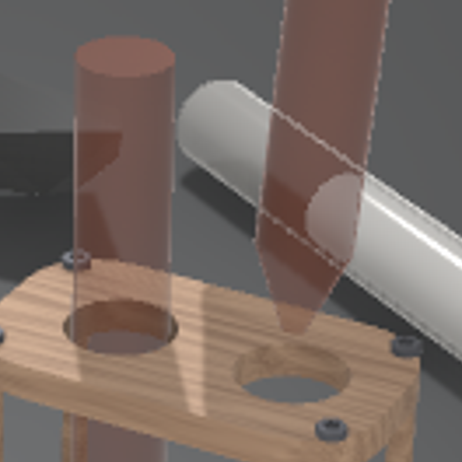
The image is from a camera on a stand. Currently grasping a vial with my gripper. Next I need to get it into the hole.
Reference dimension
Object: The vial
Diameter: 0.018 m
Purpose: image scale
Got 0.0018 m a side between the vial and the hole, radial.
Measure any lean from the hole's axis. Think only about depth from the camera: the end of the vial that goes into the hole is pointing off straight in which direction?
Toward the camera

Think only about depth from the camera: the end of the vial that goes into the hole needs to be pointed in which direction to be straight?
Away from the camera

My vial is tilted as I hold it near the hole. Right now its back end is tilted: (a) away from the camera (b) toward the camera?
a

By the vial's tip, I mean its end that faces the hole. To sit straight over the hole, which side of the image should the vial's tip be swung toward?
Right

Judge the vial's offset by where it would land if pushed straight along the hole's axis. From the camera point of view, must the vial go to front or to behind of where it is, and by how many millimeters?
To front, 2.6 mm
